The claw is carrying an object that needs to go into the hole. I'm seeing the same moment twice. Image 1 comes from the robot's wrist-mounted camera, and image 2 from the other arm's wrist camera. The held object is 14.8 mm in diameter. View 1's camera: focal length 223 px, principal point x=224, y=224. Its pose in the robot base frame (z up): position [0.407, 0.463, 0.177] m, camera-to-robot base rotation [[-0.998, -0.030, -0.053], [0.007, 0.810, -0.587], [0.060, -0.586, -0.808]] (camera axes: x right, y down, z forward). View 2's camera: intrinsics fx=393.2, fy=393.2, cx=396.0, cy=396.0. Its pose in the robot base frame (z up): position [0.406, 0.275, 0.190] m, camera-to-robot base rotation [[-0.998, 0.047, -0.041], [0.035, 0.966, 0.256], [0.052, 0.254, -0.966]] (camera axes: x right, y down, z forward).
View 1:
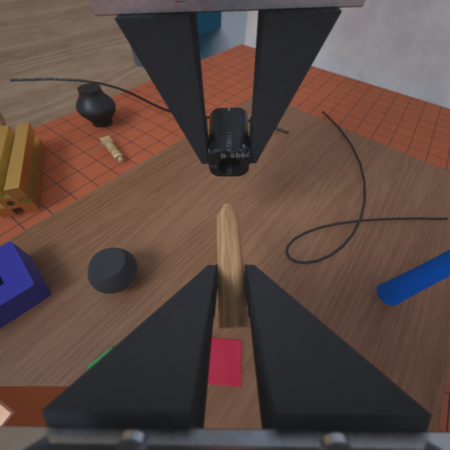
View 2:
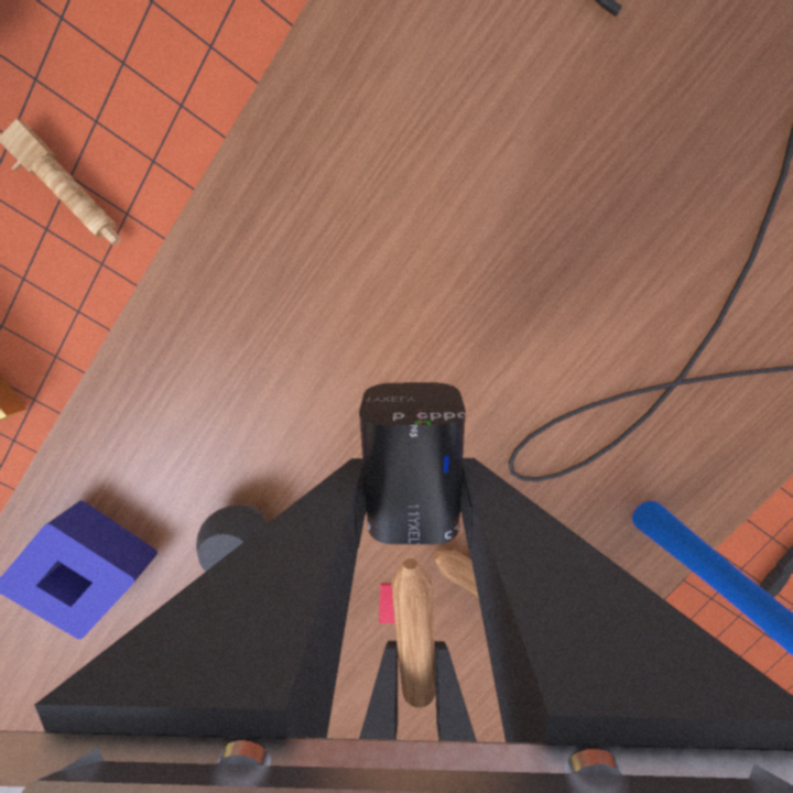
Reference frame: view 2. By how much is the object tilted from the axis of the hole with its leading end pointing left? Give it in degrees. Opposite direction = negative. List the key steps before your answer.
Leading end at x=410, y=563
50 mm back along its center line: x=416, y=655
If it were straight, that would be at x=411, y=653
The difference has a component of 5.0 px right
At about 2.45 px/mm, that's 5.0 / 2.45 = 2.0 mm
Its rear end leans asin(2.0 / 50) = 2° that way, so its leading end points left
Answer: +2
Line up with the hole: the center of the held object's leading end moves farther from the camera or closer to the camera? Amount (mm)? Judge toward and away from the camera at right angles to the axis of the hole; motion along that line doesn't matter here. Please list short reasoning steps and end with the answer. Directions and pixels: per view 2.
View 2: leading end at x=410, y=563, hole at x=414, y=512
View 1: leading end at x=227, y=205, hole at x=229, y=166
Let g be the gap along the axis, d the offset away from view 2's camera, and s the offset to the right in view 2
s ≈ -1.5 mm
In view 2 it looks 17.8 mm out along the axis: 0.76 g - 0.65 d - 0.01 s = 17.8
In view 1 it looks 24.4 mm out along the axis: 0.75 g + 0.66 d = 24.4
Solving: g = 27.9 mm, d = 5.3 mm
Answer: Closer, 5.3 mm
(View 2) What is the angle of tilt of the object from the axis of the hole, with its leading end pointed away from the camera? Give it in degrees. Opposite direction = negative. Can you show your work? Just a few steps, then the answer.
Leading end at x=410, y=563
50 mm back along its center line: x=416, y=655
If it were straight, that would be at x=411, y=653
The difference has a component of 2.6 px closer to the camera
At about 2.47 px/mm, that's 2.6 / 2.47 = 1.1 mm
Its rear end leans asin(1.1 / 50) = 1° that way, so its leading end points farther from the camera
Answer: +1
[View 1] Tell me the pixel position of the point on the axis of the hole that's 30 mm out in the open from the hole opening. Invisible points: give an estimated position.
x=229, y=204
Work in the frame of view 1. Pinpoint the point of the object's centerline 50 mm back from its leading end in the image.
x=231, y=284
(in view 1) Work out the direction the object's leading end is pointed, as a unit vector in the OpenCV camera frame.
[-0.04, -0.89, 0.46]
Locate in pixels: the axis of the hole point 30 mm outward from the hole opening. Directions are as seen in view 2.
x=414, y=579
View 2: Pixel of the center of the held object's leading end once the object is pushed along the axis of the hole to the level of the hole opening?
x=409, y=501
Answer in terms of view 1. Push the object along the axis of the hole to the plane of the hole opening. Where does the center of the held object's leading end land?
x=227, y=171
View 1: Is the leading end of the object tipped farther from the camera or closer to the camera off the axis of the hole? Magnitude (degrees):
Farther, 1 degree
